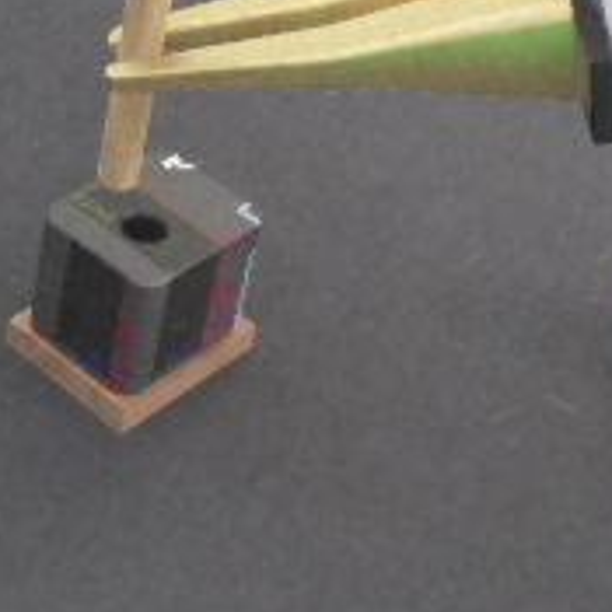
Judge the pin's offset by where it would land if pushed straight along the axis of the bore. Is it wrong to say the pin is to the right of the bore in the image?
Yes
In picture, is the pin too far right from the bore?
No
